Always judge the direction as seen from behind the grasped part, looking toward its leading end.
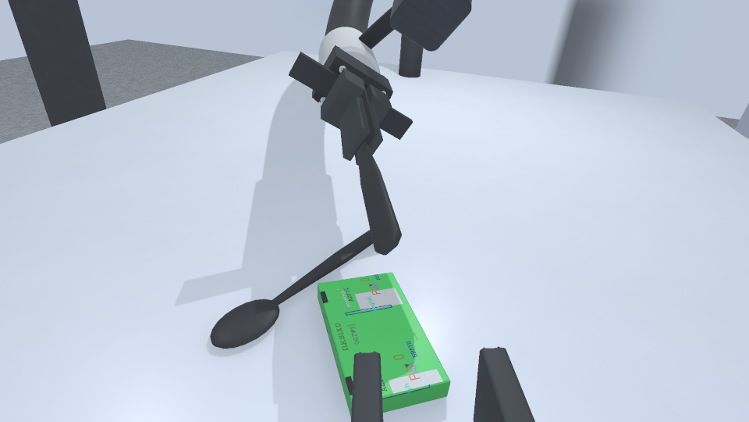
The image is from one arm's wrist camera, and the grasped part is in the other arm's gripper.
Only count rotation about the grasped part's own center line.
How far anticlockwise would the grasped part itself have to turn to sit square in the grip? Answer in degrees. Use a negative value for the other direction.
-15
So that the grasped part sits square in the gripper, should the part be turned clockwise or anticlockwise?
clockwise
